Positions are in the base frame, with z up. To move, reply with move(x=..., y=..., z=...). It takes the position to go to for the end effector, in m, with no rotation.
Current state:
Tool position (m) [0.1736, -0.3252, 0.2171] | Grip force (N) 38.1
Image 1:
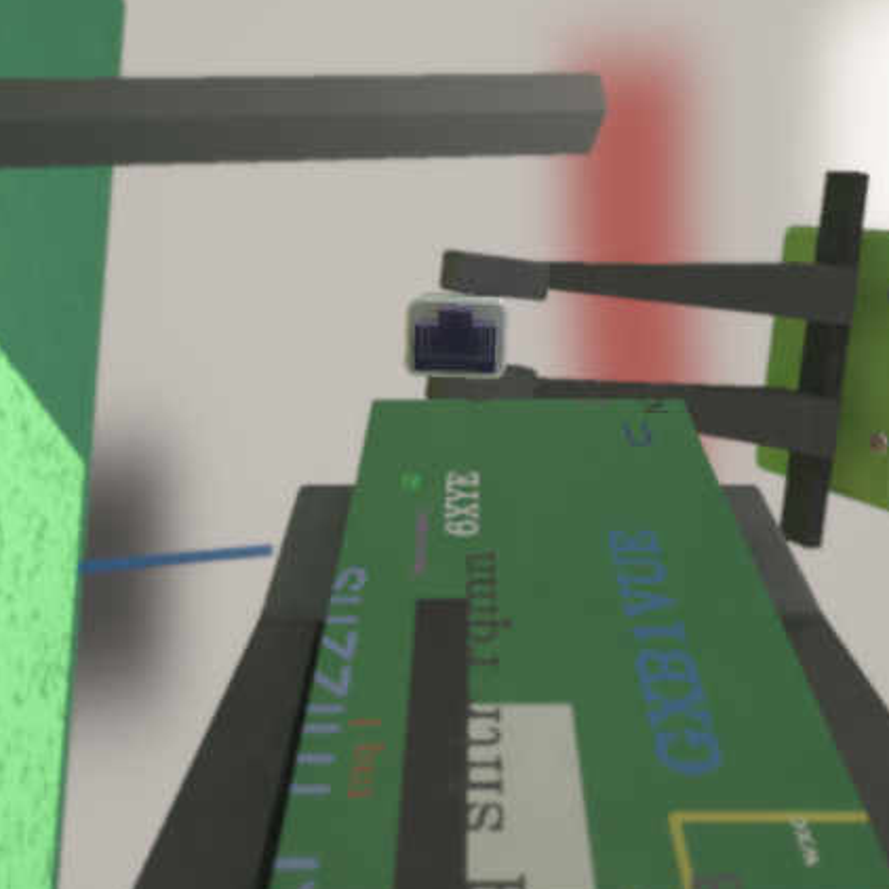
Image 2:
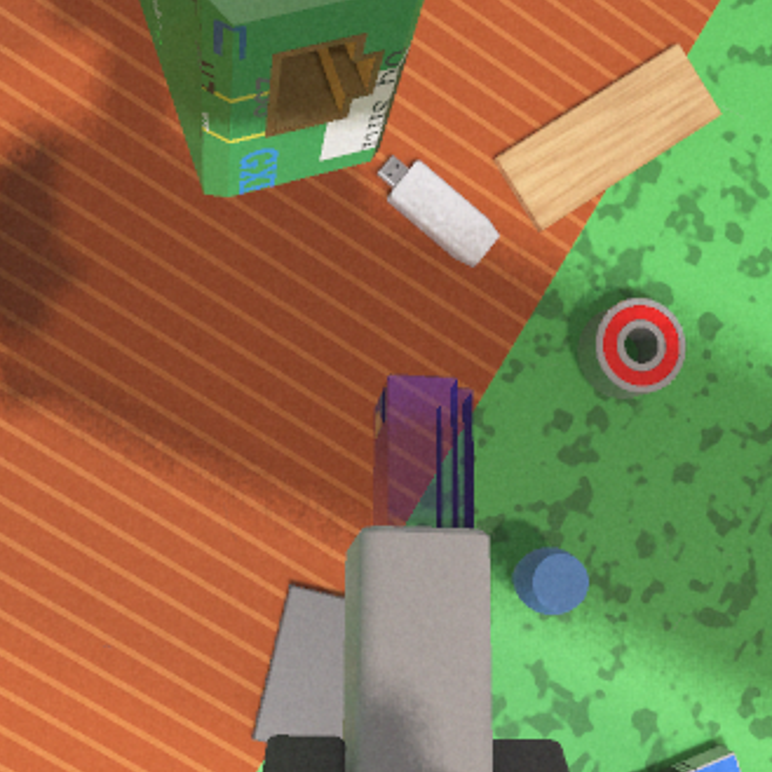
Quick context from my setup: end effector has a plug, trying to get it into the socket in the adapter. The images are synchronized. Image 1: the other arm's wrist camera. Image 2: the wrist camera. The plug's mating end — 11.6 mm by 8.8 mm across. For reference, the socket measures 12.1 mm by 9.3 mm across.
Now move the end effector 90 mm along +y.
move(x=0.1736, y=-0.2352, z=0.2171)
